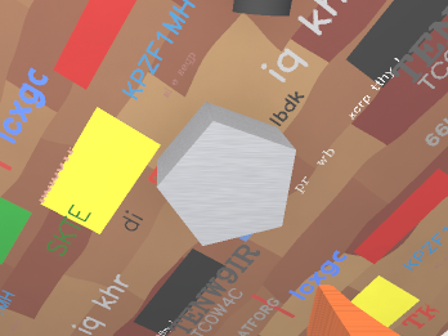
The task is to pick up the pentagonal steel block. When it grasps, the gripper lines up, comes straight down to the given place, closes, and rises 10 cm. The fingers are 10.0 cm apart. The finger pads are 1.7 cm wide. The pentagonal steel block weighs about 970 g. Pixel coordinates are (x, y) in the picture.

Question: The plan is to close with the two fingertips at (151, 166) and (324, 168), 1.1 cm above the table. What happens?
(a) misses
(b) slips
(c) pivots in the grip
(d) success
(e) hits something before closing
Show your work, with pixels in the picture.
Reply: Way in: clear.
The fingers overlap it by 2.4 cm from their tips.
Width at the pads: 6.8 cm
Once gripped, the pads press on it head-on.
Weight: about 970 g
Center of mass: (225, 174), 0.4 cm horizontally from the middle of where it's gripped
The pads can hold that.
Answer: d
